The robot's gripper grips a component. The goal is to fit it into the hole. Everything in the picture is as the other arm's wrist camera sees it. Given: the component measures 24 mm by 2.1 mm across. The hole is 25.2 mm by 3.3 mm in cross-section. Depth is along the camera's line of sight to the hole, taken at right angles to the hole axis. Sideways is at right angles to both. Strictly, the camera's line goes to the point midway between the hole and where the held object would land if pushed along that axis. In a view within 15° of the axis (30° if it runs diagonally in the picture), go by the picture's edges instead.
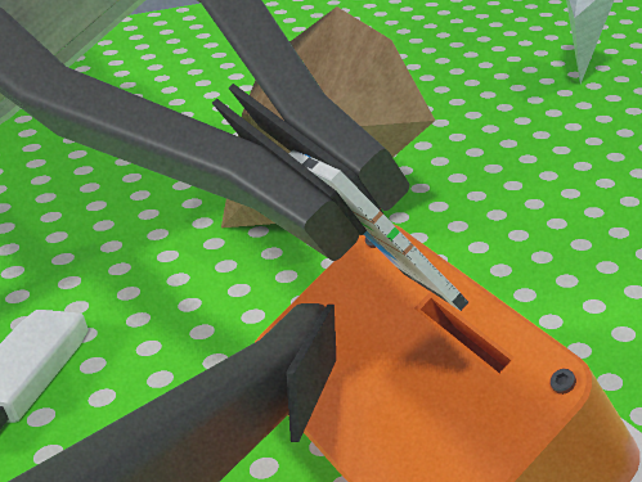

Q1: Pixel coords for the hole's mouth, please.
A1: [462, 331]
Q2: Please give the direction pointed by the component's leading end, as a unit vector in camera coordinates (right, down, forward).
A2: [0.59, 0.62, 0.52]
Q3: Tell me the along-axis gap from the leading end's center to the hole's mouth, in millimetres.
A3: 15.7
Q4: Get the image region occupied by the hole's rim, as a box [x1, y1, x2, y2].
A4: [418, 295, 510, 371]
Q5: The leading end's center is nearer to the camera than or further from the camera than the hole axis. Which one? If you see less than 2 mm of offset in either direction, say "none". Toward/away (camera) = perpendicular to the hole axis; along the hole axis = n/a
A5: none
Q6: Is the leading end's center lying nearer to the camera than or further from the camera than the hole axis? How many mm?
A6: 1.5 mm nearer
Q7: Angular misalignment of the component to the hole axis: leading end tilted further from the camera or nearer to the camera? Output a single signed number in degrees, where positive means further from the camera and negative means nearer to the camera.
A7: -18
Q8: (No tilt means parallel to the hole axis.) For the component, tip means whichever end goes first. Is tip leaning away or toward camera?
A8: toward
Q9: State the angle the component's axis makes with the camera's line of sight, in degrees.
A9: 61
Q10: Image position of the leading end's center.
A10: [435, 288]
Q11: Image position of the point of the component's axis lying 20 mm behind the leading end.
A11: [360, 213]
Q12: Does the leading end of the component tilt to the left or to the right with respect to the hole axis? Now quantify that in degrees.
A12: 6 deg right
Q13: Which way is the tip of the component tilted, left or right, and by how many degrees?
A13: Right, 6 degrees
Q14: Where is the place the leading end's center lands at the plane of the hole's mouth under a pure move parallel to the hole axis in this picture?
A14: [470, 332]
